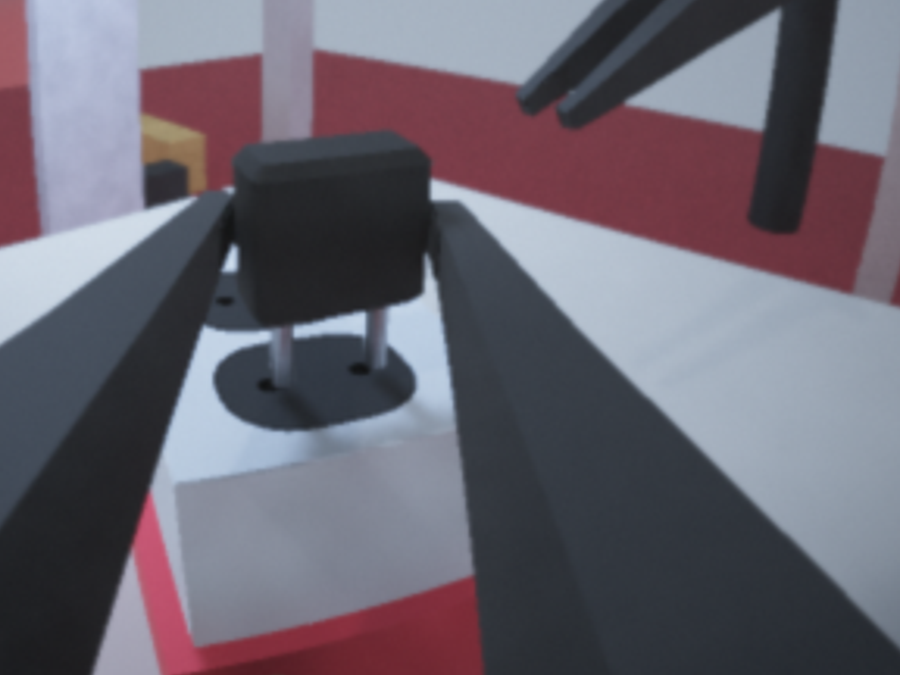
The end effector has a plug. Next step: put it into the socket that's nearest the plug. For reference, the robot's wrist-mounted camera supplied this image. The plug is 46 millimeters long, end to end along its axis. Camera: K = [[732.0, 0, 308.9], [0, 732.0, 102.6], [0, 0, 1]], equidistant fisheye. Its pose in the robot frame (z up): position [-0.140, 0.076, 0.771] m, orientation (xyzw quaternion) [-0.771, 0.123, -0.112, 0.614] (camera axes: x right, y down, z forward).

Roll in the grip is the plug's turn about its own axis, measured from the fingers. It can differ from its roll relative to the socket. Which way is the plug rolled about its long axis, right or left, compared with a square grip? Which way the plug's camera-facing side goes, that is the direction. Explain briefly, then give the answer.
Across its tip, its midline runs from [272, 385] to [384, 362]
Square in the fingers, that would run from [270, 372] to [390, 375]
So it's rolled about 24° right
So: Right

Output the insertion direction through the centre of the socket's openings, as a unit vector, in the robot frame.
[0.00, 0.00, -1.00]

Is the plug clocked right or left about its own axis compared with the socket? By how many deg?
Right, 1 deg

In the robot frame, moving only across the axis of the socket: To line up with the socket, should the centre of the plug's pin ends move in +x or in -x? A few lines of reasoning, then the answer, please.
Move right ≈ -2.9 mm, along [0.93, -0.36, 0.00]
Move away from the camera ≈ 1.6 mm, along [0.36, 0.93, 0.00]
x: -2.9 × 0.93 + 1.6 × 0.36 = -2.1 mm
So: -x

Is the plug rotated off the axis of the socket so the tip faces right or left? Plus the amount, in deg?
Right, 1 deg

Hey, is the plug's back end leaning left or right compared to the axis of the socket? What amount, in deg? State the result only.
Left, 1 deg

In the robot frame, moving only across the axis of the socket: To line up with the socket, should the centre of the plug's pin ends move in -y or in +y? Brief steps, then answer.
Move right ≈ -2.9 mm, along [0.93, -0.36, 0.00]
Move away from the camera ≈ 1.6 mm, along [0.36, 0.93, 0.00]
y: -2.9 × -0.36 + 1.6 × 0.93 = 2.5 mm
So: +y

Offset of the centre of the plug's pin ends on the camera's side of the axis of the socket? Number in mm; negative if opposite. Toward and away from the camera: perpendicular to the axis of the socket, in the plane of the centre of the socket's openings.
1.6

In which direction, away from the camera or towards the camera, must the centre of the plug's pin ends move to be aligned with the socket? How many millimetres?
Away, 1.6 mm
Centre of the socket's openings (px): [315, 377]
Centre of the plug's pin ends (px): [330, 374]
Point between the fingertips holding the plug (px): [332, 212]
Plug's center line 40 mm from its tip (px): [331, 180]
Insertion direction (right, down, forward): [-0.02, 0.98, 0.22]
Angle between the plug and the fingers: 90 deg
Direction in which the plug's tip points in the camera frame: [0.00, 0.97, 0.23]
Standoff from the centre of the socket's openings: 2.0 mm
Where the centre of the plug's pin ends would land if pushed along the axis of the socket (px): [329, 382]
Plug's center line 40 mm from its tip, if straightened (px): [337, 180]
